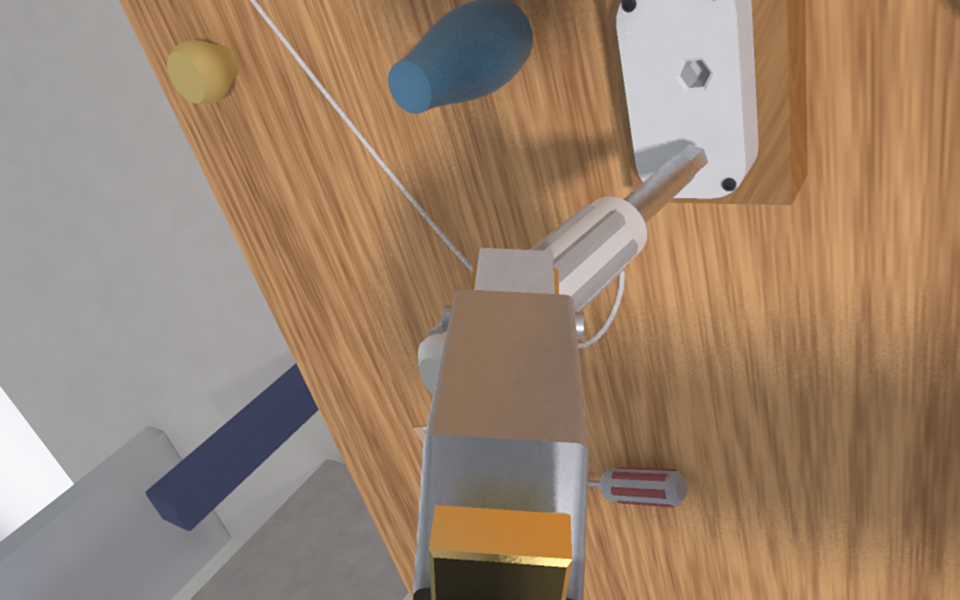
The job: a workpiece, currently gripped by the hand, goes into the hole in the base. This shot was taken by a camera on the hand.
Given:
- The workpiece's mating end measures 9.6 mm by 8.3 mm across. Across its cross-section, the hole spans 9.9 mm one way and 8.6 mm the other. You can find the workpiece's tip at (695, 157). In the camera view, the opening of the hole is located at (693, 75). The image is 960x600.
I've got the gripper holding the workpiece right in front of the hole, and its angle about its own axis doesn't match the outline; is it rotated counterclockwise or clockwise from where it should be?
It's rotated 17° clockwise from where it should be.

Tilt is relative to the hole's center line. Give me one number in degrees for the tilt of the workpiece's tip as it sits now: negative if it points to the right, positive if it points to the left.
-7°

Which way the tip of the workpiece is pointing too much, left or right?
It points too much to the right.

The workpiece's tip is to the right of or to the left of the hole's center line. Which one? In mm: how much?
right, 8 mm

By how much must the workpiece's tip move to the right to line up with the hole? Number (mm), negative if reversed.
-8

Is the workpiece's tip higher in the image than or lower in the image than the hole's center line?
lower

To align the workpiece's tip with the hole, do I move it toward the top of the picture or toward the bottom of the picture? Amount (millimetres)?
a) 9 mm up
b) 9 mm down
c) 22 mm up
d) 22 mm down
c

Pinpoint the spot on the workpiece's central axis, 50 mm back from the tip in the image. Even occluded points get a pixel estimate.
(616, 227)

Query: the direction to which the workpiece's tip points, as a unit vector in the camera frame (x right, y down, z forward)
[0.62, -0.51, 0.59]

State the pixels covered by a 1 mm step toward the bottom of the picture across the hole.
3.2

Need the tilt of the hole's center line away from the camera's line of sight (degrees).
25°

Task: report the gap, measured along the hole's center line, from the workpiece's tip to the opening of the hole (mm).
9 mm

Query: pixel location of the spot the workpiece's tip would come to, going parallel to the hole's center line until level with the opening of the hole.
(704, 145)

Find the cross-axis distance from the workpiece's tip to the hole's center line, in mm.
24 mm
